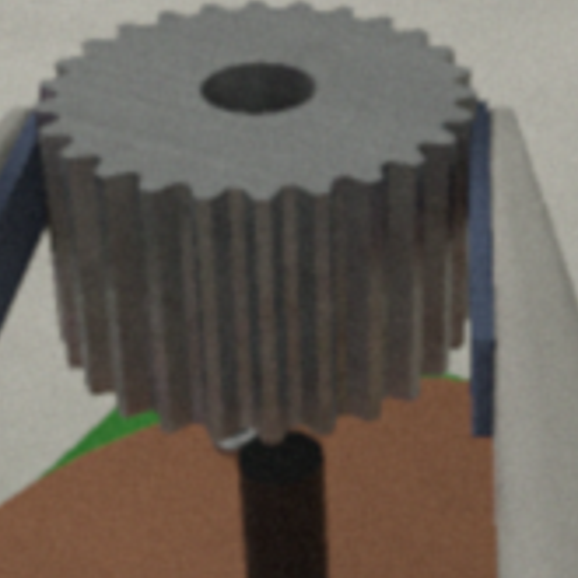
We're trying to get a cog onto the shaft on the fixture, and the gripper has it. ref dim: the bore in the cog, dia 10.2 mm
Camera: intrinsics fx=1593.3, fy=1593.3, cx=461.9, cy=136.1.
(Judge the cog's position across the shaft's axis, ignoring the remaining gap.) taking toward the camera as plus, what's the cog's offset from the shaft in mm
-7.0 mm
